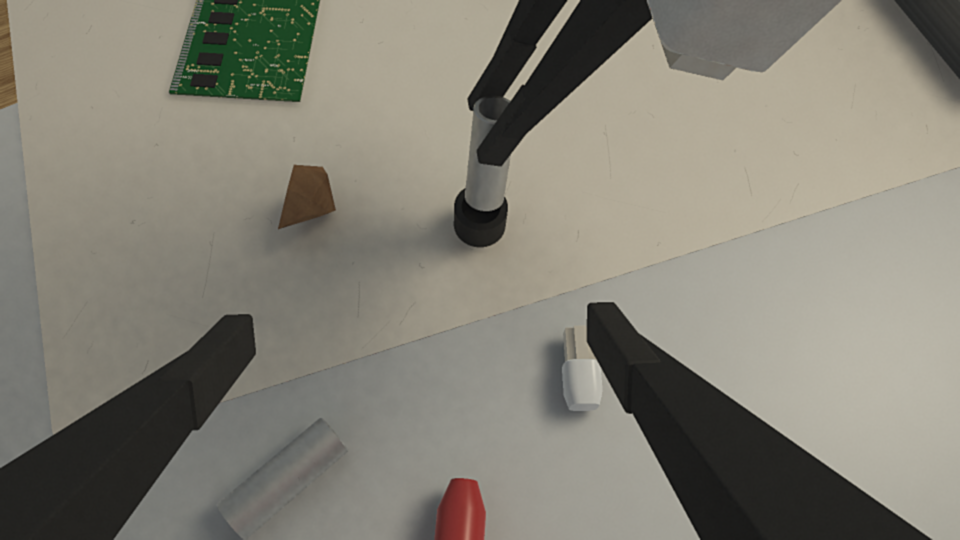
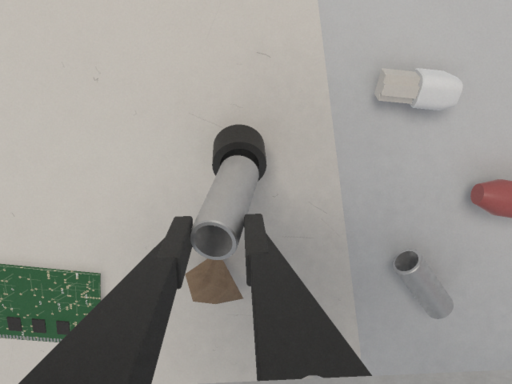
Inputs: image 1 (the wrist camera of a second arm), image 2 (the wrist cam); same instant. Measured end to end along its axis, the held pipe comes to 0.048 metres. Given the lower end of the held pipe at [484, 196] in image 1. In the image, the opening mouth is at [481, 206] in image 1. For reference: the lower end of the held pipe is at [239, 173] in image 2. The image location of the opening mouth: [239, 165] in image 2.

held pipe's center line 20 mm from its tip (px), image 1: [488, 162]
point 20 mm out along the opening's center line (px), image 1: [482, 181]
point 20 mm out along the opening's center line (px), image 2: [240, 192]
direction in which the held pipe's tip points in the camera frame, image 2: [0.16, -0.51, 0.84]
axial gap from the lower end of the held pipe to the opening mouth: 7.9 mm
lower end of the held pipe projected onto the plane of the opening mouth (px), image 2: [238, 163]
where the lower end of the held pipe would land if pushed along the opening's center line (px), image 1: [483, 206]

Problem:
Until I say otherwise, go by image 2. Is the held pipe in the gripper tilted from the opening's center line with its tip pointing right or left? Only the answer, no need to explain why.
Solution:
right

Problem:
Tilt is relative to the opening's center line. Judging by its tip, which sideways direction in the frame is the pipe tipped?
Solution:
Right

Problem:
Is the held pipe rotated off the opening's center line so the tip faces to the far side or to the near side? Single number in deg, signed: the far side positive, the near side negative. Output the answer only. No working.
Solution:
4.6

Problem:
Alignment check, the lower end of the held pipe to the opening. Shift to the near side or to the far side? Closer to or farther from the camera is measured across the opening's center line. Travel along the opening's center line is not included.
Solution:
far side
